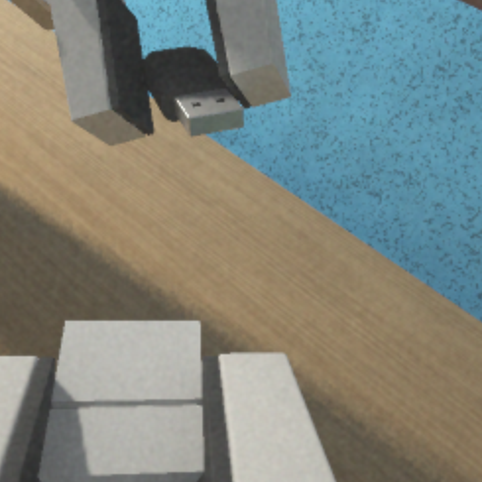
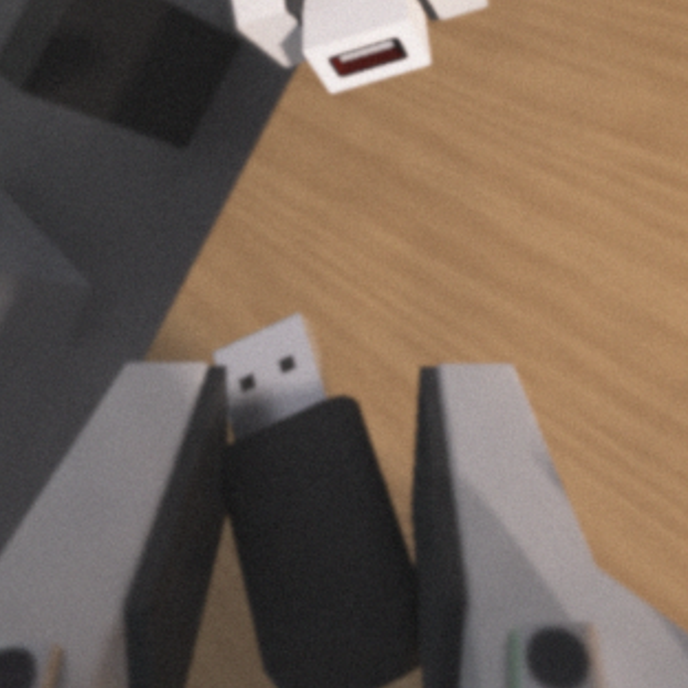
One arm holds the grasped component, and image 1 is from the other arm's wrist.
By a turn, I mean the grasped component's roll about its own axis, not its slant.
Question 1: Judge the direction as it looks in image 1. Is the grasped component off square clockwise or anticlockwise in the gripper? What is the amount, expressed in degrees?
clockwise, 16.9 degrees
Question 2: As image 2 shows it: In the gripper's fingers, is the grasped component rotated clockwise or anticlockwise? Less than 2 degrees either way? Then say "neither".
anticlockwise
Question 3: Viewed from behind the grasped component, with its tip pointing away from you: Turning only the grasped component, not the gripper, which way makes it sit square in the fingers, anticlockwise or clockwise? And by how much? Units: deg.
clockwise, 16.9 degrees
